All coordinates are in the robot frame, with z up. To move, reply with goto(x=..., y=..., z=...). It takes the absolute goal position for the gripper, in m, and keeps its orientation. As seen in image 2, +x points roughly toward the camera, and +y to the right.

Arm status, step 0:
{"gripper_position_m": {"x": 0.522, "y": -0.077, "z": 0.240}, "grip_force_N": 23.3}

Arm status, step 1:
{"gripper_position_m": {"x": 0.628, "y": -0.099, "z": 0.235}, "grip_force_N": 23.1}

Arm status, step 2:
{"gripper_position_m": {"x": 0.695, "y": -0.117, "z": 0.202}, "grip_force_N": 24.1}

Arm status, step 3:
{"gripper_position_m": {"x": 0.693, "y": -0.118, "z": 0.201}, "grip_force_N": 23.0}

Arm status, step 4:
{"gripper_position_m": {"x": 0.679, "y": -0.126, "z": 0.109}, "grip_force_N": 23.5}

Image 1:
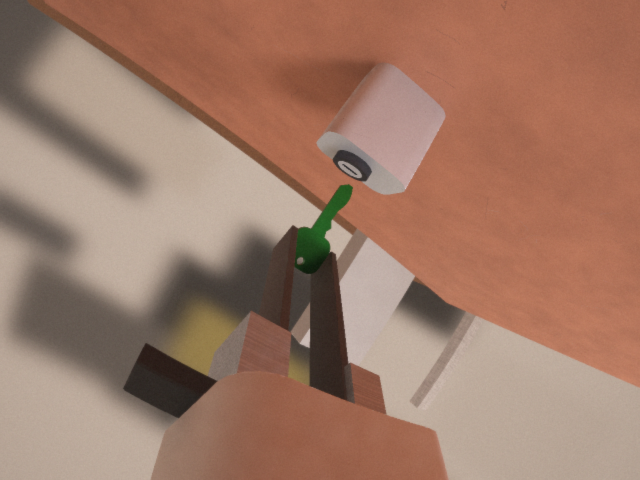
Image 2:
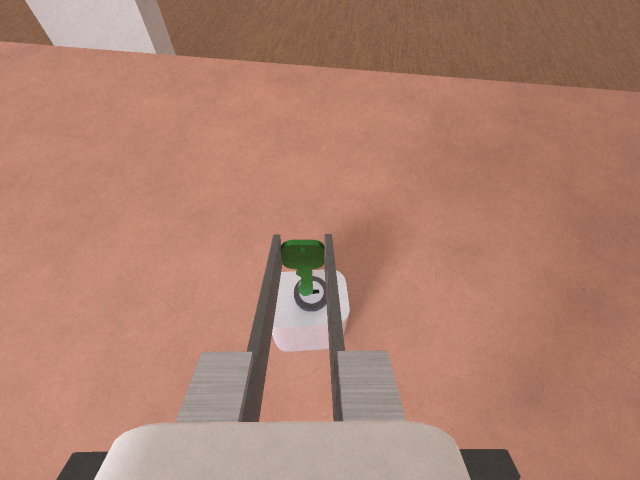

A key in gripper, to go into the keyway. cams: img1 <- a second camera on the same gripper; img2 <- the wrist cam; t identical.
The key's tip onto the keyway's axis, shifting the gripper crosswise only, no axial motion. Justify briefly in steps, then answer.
Now at {"x": 0.679, "y": -0.126, "z": 0.109}
Move by {"x": -0.006, "y": 0.003, "z": 0.000}
x: 0.679 - 0.006 = 0.673
y: -0.126 + 0.003 = -0.123
z: 0.109 + 0.000 = 0.109
Answer: goto(x=0.673, y=-0.123, z=0.109)

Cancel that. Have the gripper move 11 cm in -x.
goto(x=0.569, y=-0.126, z=0.109)
